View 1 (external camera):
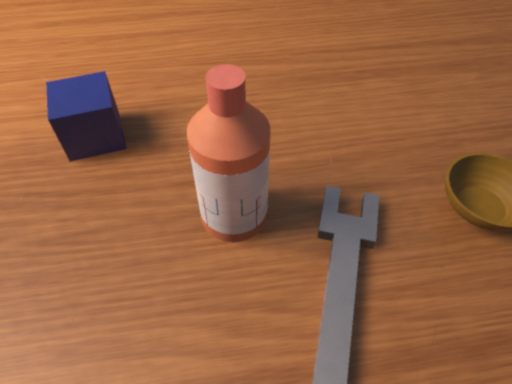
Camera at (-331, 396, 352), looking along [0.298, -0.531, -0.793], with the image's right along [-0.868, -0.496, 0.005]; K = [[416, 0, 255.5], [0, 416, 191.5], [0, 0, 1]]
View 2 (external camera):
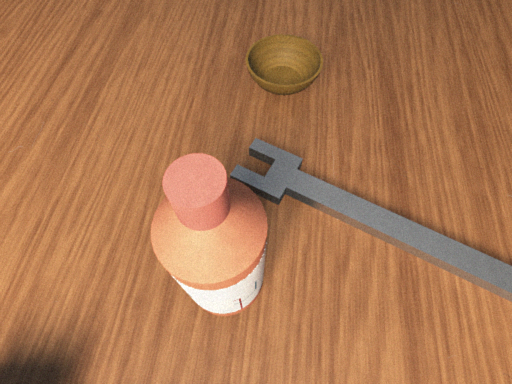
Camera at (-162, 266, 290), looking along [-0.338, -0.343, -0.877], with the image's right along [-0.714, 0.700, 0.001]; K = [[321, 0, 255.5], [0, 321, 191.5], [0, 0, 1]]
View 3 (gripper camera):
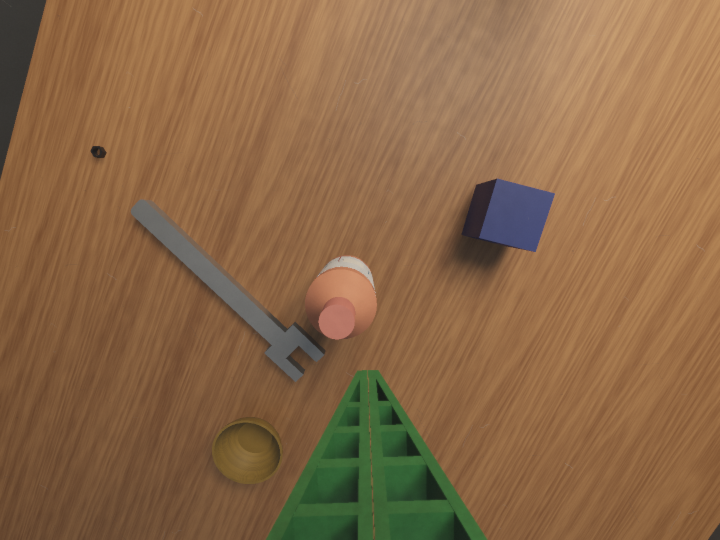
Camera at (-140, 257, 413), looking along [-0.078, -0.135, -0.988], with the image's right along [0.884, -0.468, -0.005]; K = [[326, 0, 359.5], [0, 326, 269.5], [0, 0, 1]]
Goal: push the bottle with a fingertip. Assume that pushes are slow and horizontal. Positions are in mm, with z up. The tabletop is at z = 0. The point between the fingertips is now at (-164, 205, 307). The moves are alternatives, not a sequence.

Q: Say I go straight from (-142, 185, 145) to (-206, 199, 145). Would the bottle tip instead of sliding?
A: Yes.

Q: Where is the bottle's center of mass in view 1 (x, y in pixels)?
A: (231, 170)

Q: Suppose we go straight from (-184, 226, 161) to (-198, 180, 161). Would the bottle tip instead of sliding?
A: Yes.

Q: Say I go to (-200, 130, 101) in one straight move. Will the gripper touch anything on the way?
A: No
